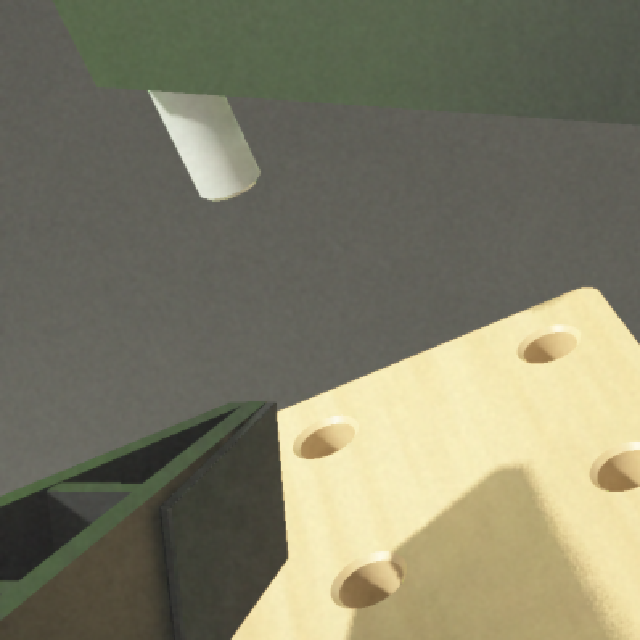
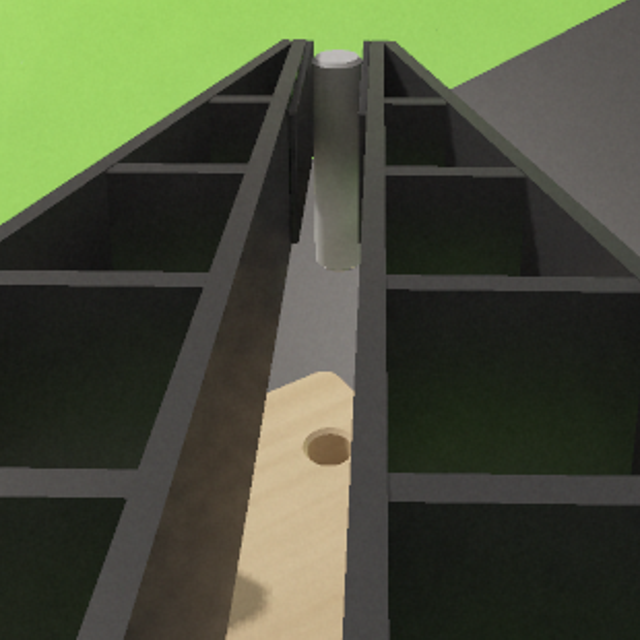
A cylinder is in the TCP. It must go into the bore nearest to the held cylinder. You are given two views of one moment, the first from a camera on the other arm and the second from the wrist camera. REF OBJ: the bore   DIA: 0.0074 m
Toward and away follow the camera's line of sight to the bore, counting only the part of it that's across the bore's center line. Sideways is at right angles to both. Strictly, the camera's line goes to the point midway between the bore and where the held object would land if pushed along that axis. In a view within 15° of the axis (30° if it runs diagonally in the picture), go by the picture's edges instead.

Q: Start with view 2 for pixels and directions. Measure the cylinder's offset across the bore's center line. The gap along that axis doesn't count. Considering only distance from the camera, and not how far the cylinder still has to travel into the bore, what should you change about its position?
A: Move it farther from the camera

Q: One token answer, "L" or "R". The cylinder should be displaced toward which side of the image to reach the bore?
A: L

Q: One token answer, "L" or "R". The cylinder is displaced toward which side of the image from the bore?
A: R
